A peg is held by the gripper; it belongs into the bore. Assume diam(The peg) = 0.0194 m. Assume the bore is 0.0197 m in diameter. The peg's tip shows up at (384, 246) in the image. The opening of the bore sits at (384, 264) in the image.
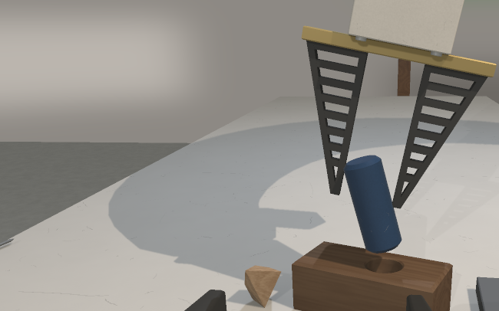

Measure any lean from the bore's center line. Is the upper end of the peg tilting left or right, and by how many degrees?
Left, 15 degrees
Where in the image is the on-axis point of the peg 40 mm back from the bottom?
(365, 174)
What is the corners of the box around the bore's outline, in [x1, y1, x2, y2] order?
[365, 257, 402, 272]
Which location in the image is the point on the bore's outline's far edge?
(384, 257)
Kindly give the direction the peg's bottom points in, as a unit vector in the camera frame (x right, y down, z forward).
[0.27, 0.92, 0.29]
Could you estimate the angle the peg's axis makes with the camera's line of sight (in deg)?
69°
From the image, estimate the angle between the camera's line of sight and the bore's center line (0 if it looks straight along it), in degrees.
66°
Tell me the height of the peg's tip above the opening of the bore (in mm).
10.8 mm
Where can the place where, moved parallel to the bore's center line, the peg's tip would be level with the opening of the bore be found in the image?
(384, 265)
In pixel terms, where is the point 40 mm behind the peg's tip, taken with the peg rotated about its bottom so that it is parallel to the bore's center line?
(385, 172)
